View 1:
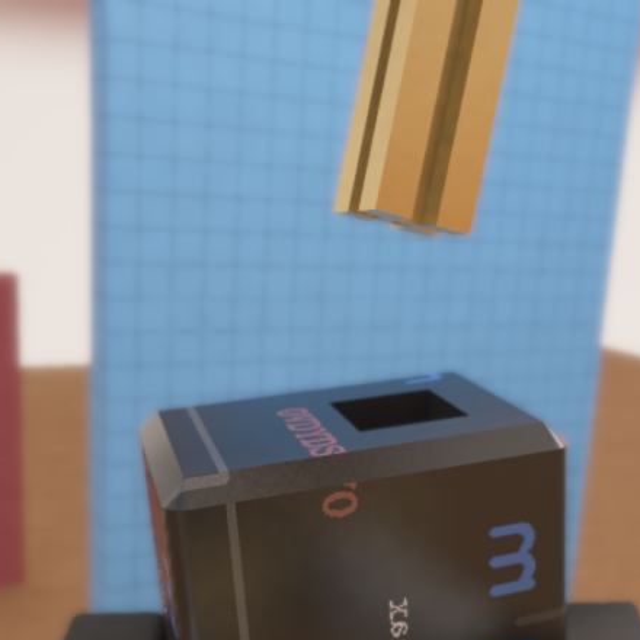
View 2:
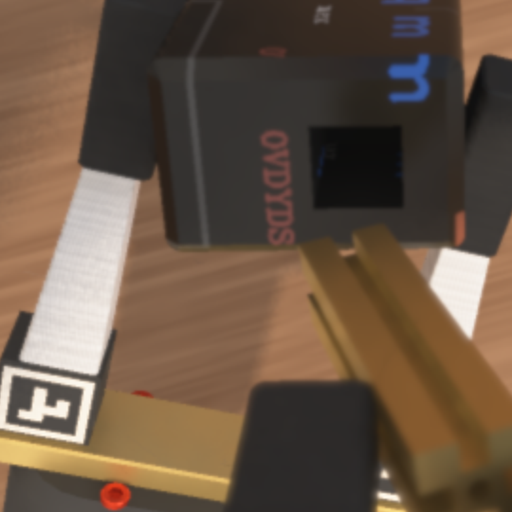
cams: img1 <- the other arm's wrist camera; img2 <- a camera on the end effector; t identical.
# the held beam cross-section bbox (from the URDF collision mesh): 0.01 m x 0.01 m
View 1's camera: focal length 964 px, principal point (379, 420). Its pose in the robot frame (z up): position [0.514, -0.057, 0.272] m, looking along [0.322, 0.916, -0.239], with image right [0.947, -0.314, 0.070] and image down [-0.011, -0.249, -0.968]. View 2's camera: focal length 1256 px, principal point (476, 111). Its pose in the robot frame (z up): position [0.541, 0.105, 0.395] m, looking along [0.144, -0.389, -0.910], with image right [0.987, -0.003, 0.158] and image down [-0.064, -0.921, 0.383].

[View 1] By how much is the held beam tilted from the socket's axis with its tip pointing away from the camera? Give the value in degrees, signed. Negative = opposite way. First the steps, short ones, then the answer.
If it were straight, the held beam would be seen about 84° from end-on
It's seen about 97° from end-on
Its rear end leans 97 - 84 = 13° away from the camera, so its tip points toward the camera
Answer: -13
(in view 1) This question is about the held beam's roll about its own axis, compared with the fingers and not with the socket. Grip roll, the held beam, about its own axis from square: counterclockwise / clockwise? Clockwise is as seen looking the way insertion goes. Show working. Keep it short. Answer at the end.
Across its tip, its midline runs from (353, 211) to (445, 235)
Square in the fingers, that would run from (351, 211) to (447, 235)
So it's rolled about 7° counterclockwise
Answer: counterclockwise
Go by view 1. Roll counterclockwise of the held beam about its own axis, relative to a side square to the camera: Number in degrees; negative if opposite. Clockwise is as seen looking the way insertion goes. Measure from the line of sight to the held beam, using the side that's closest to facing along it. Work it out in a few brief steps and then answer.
Across its tip, its midline runs from (353, 211) to (445, 235)
Square to the camera, that would run from (348, 212) to (451, 234)
So it's rolled about 25° counterclockwise
Answer: 25
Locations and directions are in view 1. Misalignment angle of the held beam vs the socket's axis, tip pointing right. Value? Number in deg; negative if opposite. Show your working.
Tip at (400, 223)
10 mm back along its center line: (421, 118)
If it were straight, that would be at (395, 114)
The difference has a component of 26.6 px right
At about 10.69 px/mm, that's 26.6 / 10.69 = 2.5 mm
Its rear end leans asin(2.5 / 10) = 14° that way, so its tip points left
Answer: -14
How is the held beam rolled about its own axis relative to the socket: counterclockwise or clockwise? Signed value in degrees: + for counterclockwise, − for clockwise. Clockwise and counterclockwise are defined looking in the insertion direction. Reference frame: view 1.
6
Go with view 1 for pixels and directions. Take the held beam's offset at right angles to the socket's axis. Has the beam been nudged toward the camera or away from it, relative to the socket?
Toward it
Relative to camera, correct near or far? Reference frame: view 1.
Far
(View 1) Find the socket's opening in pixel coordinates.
(396, 409)
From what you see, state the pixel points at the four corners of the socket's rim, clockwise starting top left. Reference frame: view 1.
(328, 402), (428, 388), (470, 415), (359, 432)
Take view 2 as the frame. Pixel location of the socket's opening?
(356, 167)
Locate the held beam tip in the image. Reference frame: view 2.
(347, 273)
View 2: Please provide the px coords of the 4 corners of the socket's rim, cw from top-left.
(308, 126), (401, 125), (404, 208), (313, 209)
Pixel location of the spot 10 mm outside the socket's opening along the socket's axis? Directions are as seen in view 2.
(351, 204)
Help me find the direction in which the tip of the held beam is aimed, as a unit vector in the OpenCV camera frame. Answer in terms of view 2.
[-0.33, -0.27, 0.91]
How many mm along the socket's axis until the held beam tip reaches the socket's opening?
19.5 mm
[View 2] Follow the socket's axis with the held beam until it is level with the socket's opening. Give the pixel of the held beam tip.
(358, 194)
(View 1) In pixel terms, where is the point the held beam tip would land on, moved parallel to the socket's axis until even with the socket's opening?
(408, 418)
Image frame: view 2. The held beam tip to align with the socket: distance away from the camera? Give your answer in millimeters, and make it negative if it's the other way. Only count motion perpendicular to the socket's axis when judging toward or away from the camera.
-3.8
